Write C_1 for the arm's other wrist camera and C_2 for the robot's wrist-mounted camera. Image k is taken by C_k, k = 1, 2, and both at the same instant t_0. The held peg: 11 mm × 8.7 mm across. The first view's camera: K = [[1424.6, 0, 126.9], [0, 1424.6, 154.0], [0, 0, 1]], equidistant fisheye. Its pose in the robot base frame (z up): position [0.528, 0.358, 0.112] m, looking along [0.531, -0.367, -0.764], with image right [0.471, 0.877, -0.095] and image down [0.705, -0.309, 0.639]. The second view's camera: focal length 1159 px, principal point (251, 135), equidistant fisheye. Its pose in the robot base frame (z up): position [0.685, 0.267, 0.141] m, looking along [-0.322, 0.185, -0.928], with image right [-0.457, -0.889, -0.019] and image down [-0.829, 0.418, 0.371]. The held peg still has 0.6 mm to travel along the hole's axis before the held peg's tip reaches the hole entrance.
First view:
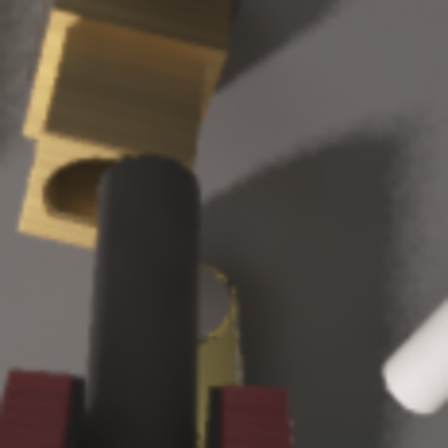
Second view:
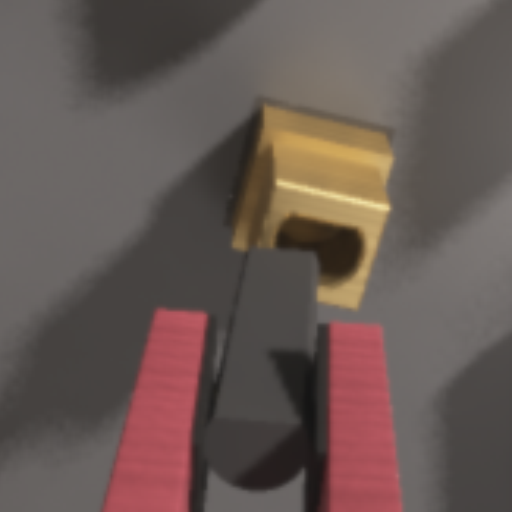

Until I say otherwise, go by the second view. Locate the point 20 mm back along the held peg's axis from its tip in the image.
(272, 327)
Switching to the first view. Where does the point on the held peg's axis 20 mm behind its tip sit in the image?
(144, 337)
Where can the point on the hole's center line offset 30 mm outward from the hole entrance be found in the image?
(65, 421)
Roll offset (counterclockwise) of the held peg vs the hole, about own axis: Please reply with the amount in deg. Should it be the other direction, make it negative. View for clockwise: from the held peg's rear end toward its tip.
+11
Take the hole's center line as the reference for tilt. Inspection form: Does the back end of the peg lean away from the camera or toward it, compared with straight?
The back end leans 2° away from the camera.
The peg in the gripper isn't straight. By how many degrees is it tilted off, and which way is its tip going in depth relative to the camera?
2°, tip toward the camera
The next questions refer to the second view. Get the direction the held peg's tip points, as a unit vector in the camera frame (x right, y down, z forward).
[0.07, -0.26, 0.96]
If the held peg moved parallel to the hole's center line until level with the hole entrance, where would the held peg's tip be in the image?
(280, 267)
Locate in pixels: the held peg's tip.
(280, 269)
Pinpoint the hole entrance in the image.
(317, 248)
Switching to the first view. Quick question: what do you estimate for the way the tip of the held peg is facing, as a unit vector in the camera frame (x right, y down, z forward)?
[0.04, -0.72, 0.69]
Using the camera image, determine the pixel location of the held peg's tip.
(149, 189)
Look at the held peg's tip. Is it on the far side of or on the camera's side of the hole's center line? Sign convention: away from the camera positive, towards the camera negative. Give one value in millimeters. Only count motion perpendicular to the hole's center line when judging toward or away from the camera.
-3.7
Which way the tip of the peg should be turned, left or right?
It should be turned to the right.
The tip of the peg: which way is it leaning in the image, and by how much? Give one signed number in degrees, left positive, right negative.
4°
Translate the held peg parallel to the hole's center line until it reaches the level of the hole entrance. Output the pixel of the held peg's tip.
(150, 185)
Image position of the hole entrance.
(102, 201)
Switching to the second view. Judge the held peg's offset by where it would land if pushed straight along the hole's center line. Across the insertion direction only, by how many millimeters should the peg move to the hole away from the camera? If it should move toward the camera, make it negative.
-2.5 mm
